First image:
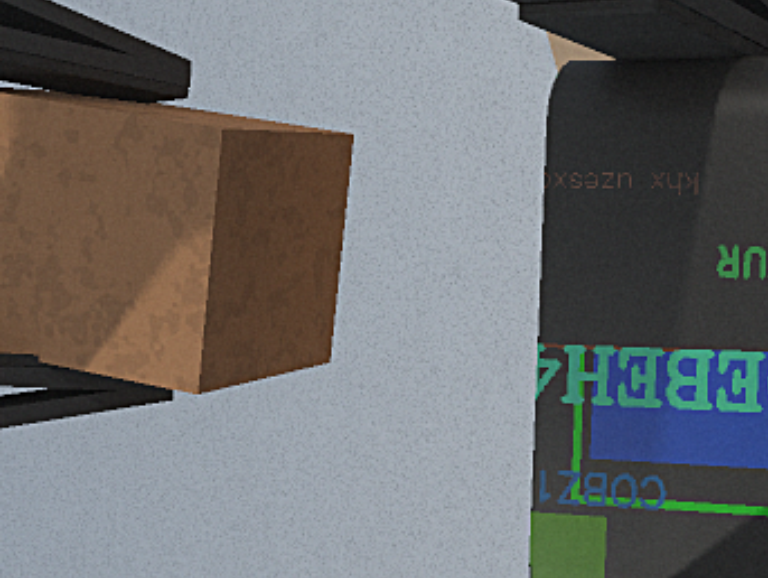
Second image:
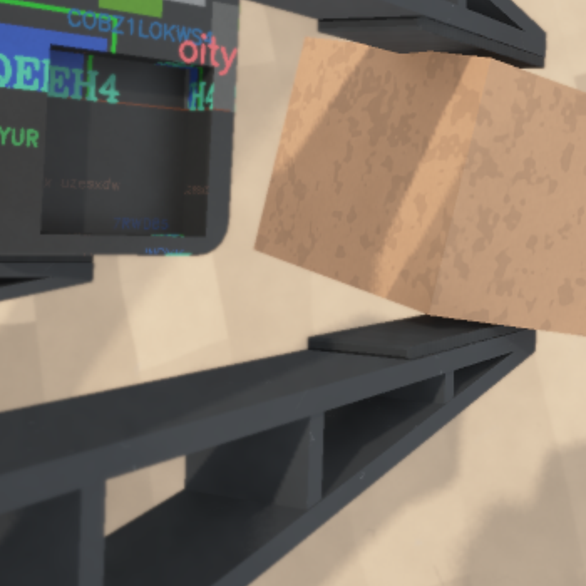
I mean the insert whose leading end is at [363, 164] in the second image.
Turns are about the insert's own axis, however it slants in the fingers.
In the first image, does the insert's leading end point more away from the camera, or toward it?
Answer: toward
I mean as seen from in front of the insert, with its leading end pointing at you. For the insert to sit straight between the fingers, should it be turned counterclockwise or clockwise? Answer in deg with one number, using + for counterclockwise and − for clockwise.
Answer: -9
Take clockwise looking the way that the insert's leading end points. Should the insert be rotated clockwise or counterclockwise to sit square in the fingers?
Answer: counterclockwise
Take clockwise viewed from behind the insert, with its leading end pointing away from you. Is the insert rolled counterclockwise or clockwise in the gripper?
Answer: clockwise
